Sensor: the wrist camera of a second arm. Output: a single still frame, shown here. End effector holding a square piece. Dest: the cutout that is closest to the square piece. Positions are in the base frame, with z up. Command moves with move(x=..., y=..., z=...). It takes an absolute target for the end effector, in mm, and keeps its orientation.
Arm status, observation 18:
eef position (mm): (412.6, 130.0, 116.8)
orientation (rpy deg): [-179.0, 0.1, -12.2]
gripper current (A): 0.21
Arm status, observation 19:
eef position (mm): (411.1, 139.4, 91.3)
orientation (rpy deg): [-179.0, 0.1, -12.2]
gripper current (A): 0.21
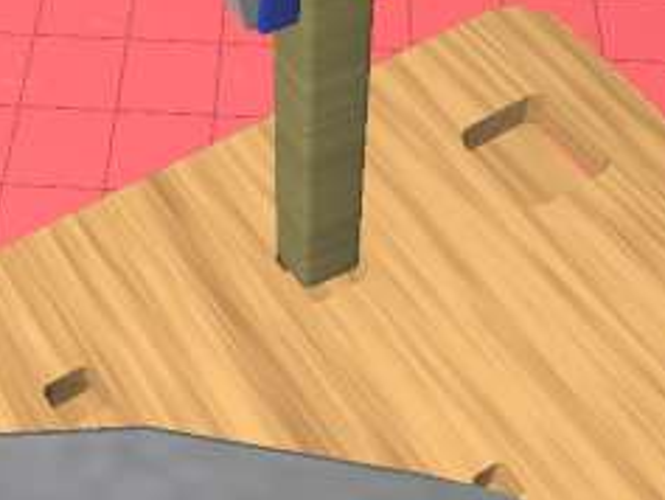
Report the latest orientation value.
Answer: [-179.0, 0.1, -12.2]

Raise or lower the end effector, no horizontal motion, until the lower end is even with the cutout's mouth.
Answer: move(x=411.1, y=139.4, z=88.2)

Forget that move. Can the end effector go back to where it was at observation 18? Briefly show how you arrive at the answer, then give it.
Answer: Now at (411.1, 139.4, 91.3)
Move by (1.5, -9.4, 25.5)
x: 411.1 + 1.5 = 412.6
y: 139.4 - 9.4 = 130.0
z: 91.3 + 25.5 = 116.8
=> move(x=412.6, y=130.0, z=116.8)

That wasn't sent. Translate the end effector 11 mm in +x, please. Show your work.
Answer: Now at (411.1, 139.4, 91.3)
Move by (11.0, 0.0, 0.0)
x: 411.1 + 11.0 = 422.1
y: 139.4 + 0.0 = 139.4
z: 91.3 + 0.0 = 91.3
=> move(x=422.1, y=139.4, z=91.3)
